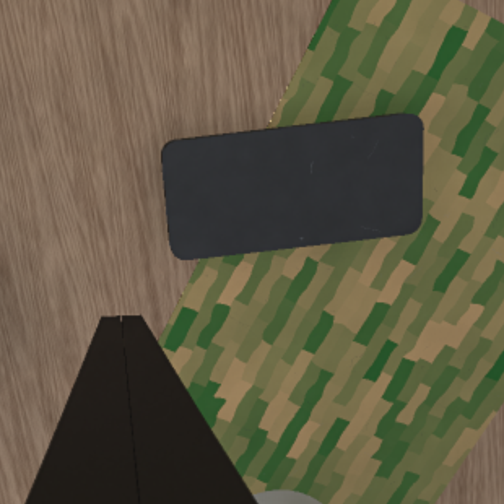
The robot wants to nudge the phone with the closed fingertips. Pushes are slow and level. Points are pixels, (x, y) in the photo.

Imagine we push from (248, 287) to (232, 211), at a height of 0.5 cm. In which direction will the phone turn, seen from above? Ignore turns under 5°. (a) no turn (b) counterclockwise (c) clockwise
c
